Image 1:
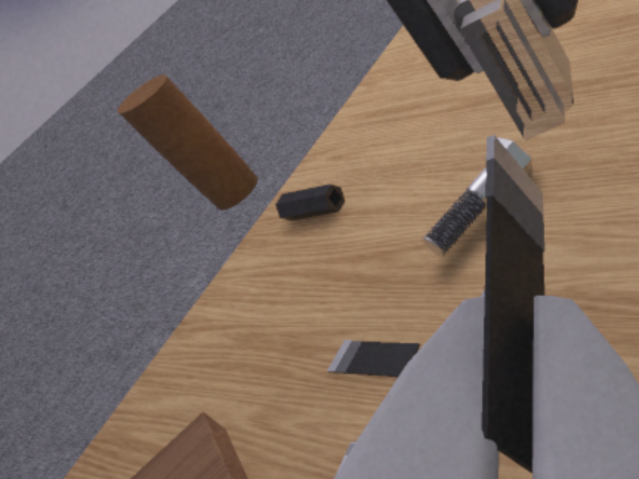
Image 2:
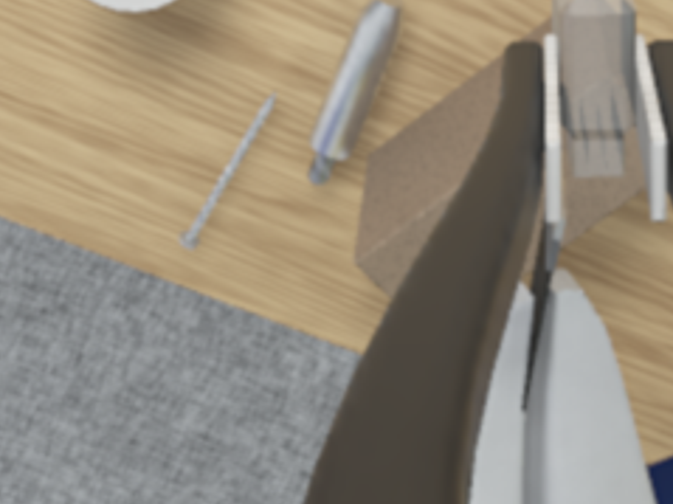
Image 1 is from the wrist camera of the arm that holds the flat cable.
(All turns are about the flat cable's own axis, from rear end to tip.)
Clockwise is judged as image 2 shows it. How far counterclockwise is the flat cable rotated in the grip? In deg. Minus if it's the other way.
-27
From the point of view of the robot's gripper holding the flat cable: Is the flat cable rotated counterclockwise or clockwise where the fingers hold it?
counterclockwise
